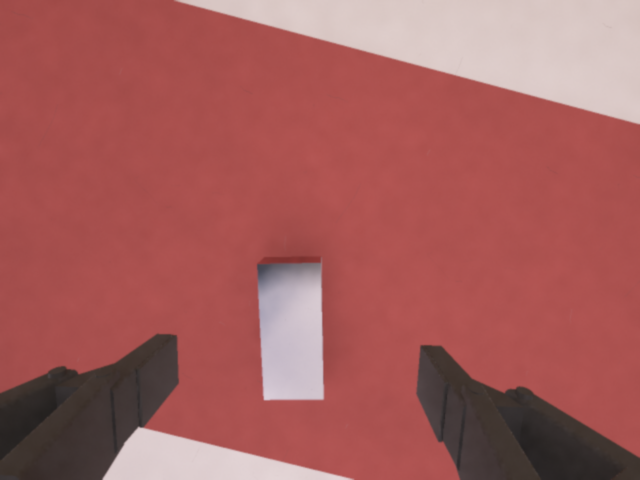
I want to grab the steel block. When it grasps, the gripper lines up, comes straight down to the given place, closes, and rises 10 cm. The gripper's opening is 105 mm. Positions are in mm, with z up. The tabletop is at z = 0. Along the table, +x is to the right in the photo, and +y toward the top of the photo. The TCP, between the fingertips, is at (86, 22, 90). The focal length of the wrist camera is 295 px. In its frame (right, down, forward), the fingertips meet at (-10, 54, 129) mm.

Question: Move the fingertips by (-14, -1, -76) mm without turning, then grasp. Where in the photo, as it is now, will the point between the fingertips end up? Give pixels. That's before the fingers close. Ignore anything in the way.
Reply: (287, 305)

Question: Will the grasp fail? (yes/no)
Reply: no
